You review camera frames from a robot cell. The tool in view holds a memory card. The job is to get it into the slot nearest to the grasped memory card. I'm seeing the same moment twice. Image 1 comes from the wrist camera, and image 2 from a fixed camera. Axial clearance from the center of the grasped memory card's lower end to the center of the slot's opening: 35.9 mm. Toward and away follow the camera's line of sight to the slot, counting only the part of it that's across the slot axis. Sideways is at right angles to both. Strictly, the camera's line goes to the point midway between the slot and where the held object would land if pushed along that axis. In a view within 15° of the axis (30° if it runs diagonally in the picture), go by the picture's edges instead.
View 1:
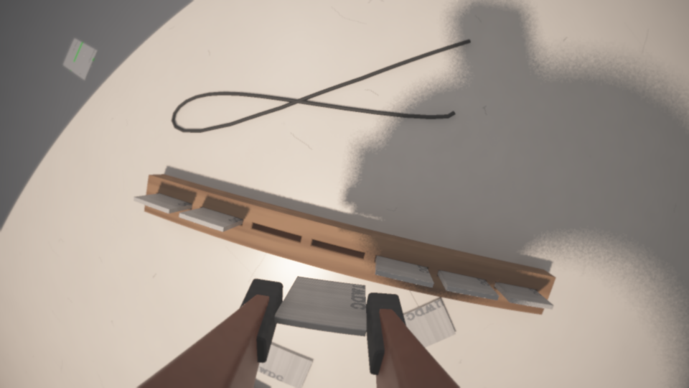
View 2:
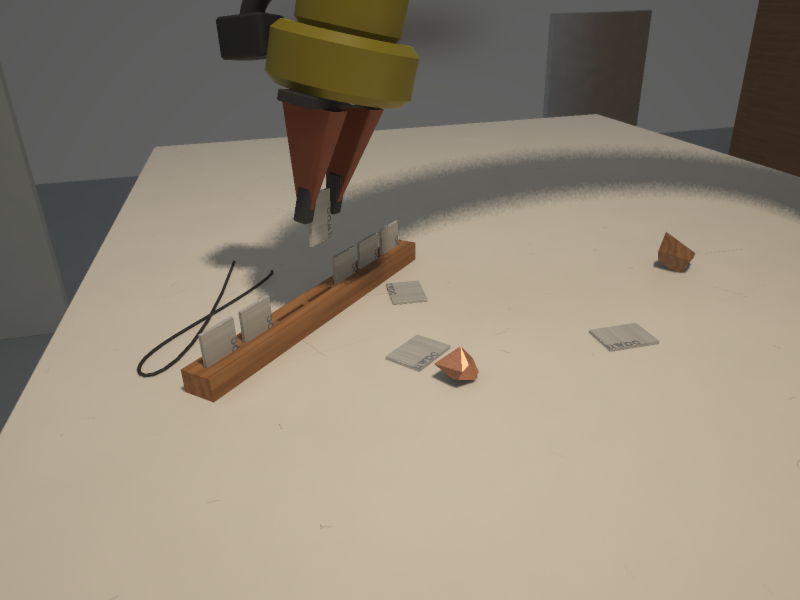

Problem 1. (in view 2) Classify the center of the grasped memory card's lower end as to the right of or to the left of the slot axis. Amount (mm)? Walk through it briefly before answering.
Leading end at (320, 241), slot at (319, 293)
Gap along the axis ≈ 35.9 mm
Pushed straight in, it lands at (325, 292)
Its miss has a component of 5.9 px to the right
Scale that way ≈ 1.53 px/mm
Offset = 5.9 / 1.53 = 3.9 mm
Final answer: Right, 3.9 mm
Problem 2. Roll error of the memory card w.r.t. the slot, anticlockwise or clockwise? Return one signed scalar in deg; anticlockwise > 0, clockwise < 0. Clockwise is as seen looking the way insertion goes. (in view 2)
6
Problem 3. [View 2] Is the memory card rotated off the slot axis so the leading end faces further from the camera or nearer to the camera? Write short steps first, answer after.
If it were straight, the memory card would be seen about 70° from end-on
It's seen about 72° from end-on
Its rear end leans 72 - 70 = 2° further from the camera, so its leading end points nearer to the camera
Final answer: Nearer
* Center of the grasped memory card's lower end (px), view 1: (331, 283)
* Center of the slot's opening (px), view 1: (337, 249)
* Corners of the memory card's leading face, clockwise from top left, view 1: (297, 275), (365, 284), (364, 290), (297, 281)
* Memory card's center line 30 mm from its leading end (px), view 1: (320, 324)
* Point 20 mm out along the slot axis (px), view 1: (331, 261)
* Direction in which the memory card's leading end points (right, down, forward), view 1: [0.05, -0.09, 0.99]
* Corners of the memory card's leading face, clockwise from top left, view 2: (309, 246), (328, 236), (331, 236), (312, 247)
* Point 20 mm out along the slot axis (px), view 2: (316, 265)
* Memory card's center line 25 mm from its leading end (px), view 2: (319, 202)
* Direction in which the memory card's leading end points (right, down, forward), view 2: [0.00, 0.92, 0.39]
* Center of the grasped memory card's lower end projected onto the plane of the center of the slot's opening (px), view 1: (342, 256)
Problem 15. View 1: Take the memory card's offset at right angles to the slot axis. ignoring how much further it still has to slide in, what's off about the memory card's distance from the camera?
it's too far
